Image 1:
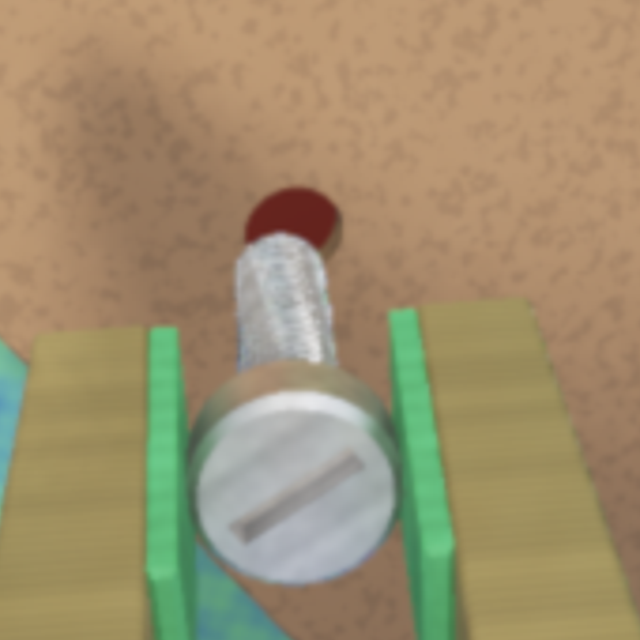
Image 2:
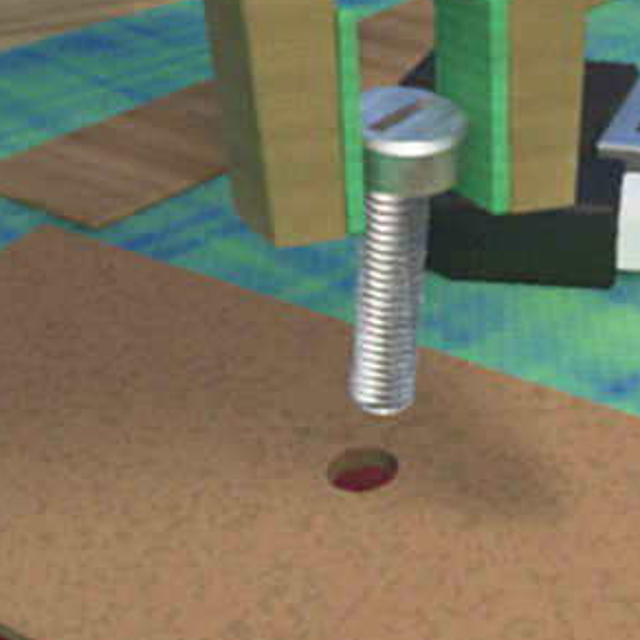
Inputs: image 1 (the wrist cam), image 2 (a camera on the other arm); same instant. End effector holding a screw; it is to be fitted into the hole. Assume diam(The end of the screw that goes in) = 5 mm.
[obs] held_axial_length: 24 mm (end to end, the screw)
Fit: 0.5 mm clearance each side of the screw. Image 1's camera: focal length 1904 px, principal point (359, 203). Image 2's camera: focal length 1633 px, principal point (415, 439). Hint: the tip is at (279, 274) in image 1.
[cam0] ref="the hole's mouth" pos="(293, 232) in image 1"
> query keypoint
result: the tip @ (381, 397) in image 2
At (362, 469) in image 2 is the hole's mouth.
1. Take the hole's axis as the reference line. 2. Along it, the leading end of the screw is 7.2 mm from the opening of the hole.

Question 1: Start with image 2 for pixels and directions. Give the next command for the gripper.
Tilt the screw's back end 9° left and 2° to the far side, pivoting on its tip. Shift the screw 2.3 mm left and 0.6 mm to the far side. Then push it straight in.
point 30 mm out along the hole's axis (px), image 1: (412, 523)
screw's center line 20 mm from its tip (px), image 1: (292, 450)
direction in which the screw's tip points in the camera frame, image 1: [-0.07, -0.36, 0.93]
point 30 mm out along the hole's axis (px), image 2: (316, 129)
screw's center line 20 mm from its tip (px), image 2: (398, 168)
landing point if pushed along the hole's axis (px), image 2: (390, 470)
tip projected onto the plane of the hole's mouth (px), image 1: (258, 218)
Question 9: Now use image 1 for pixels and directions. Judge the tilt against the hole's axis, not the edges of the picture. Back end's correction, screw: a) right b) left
a
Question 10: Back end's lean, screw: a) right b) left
b
